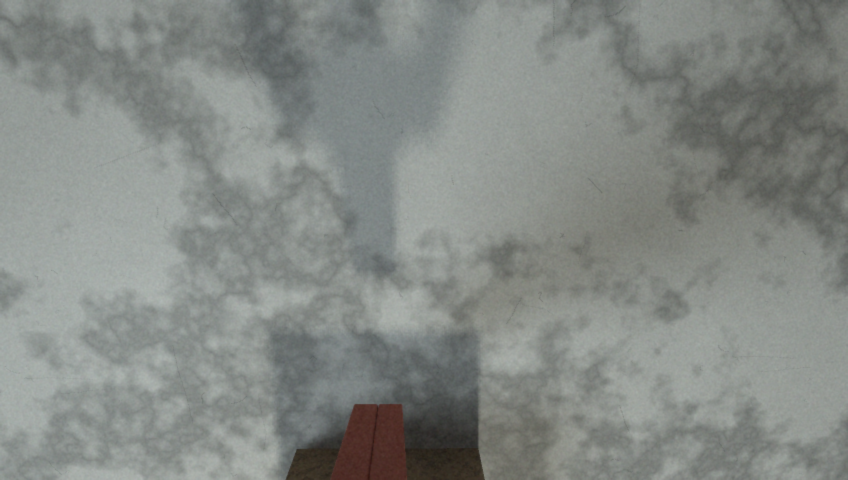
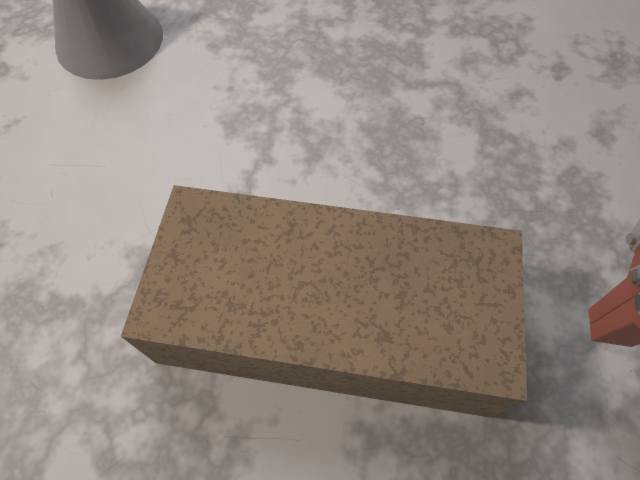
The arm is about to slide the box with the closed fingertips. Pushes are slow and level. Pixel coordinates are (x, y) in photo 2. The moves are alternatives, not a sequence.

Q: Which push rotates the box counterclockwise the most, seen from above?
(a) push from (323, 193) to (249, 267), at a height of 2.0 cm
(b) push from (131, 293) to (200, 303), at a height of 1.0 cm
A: (a)
